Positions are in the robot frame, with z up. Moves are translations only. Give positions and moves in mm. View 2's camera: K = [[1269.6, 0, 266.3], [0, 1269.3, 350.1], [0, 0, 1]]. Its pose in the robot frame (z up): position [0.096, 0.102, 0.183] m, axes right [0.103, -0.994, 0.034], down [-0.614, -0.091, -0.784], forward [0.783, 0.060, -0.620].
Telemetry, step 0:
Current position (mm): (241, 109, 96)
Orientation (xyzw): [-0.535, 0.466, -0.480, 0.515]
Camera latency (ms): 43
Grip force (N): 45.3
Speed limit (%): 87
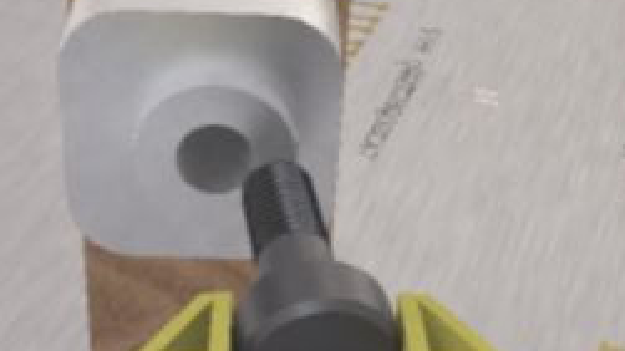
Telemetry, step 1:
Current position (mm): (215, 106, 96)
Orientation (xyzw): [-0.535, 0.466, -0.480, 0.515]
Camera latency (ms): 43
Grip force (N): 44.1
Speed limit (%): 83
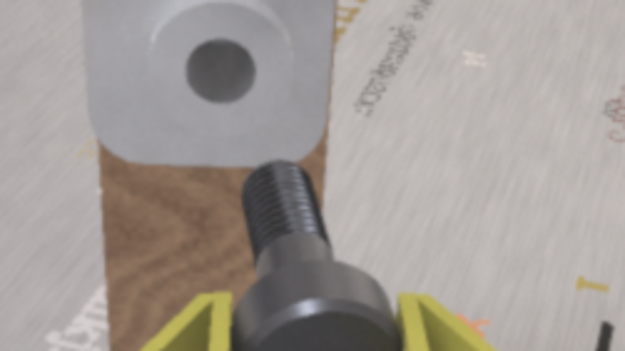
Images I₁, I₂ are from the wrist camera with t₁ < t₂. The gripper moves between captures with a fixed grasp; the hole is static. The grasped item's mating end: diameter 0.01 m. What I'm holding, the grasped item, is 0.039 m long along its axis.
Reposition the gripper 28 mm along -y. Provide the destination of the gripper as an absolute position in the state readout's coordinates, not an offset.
(215, 78, 96)
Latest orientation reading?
[-0.535, 0.466, -0.480, 0.515]
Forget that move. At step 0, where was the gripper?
(241, 109, 96)
